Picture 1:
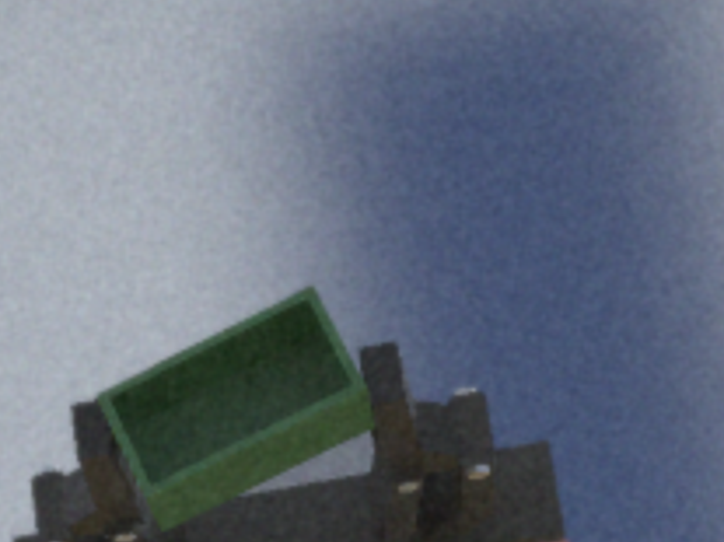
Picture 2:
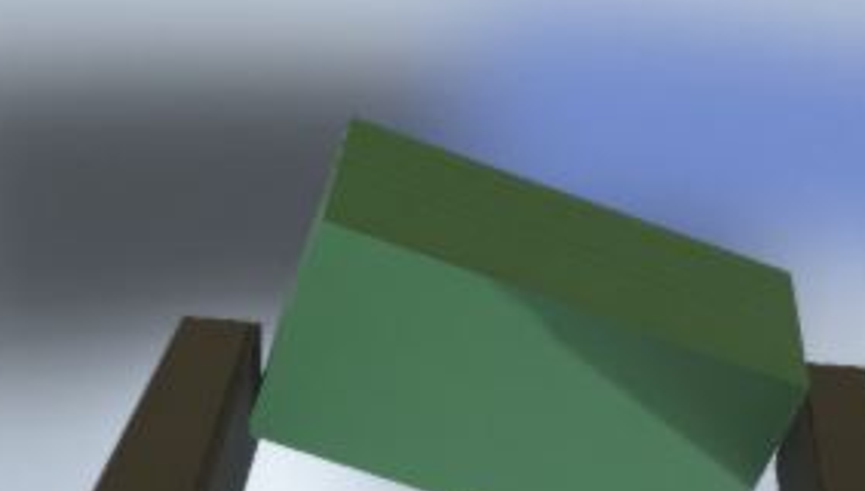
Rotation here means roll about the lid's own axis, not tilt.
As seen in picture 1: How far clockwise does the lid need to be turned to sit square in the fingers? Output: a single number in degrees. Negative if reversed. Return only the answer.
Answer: 17.0
